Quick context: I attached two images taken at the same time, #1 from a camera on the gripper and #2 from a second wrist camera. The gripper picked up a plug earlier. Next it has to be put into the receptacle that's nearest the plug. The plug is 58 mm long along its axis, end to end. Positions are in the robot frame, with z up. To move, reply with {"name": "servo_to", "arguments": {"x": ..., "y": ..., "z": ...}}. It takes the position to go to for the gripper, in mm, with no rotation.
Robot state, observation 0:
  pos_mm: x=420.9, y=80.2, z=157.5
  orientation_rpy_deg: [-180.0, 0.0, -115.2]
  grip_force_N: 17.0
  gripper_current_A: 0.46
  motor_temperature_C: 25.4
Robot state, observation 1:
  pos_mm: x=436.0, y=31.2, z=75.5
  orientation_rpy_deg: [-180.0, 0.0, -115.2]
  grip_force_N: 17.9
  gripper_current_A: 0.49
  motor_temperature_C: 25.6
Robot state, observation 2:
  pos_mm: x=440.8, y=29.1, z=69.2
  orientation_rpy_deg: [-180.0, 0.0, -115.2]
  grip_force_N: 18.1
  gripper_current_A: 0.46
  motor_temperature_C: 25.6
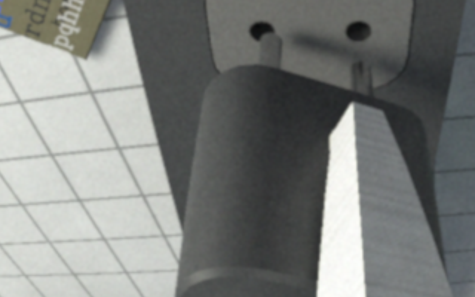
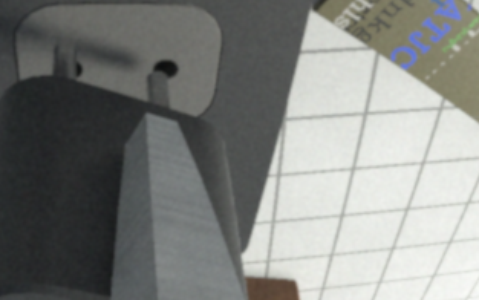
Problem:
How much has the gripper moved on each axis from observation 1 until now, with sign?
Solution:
x=4.8, y=-2.1, z=-6.3
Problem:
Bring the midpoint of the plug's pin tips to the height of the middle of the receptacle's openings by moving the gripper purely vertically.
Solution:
{"name": "servo_to", "arguments": {"x": 440.8, "y": 29.1, "z": 66.5}}
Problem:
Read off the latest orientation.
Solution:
[-180.0, 0.0, -115.2]
